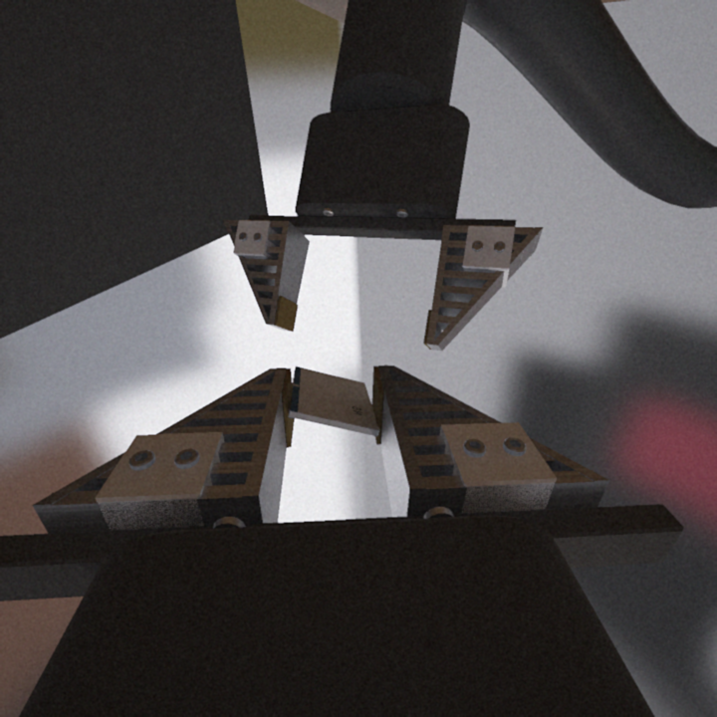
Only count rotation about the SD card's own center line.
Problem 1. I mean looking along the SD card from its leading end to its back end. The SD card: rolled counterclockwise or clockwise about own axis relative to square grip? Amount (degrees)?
17° counterclockwise
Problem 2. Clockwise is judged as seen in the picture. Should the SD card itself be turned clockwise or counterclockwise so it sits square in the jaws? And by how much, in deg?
17° counterclockwise
